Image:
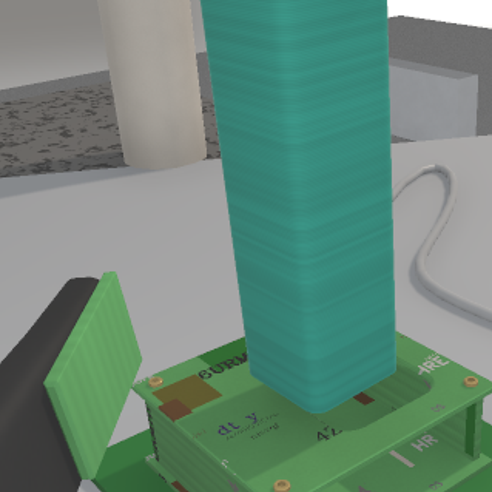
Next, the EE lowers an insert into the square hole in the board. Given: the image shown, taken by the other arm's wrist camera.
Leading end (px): (322, 369)
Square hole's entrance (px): (352, 381)
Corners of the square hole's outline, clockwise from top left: (266, 379), (358, 337), (440, 383), (345, 434)
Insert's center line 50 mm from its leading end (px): (309, 199)
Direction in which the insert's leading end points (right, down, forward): [0.05, 0.86, 0.51]
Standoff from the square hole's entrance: 8.9 mm
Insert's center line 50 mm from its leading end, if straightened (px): (313, 197)
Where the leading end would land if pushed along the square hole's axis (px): (324, 395)
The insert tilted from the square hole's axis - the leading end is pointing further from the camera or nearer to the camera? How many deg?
Further, 1°
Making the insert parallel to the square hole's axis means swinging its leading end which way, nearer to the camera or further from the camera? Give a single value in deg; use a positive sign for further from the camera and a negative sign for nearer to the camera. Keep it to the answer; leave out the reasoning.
-1
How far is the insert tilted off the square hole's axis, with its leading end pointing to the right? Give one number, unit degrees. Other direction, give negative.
1
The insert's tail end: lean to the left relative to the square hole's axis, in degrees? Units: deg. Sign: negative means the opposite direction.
1
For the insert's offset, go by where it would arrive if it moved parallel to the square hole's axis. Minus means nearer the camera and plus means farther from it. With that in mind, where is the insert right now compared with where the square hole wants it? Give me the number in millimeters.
-6.7 mm
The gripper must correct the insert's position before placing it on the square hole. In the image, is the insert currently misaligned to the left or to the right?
To the left
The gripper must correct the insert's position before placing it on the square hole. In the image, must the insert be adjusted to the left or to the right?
To the right
